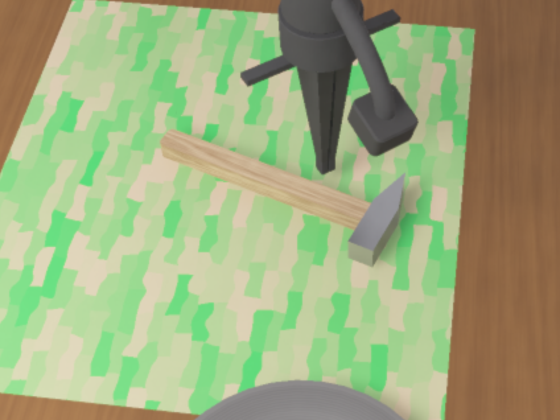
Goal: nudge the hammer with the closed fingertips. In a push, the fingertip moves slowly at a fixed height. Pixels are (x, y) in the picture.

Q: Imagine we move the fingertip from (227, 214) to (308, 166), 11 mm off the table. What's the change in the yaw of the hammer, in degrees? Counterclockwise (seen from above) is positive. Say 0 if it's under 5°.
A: -29
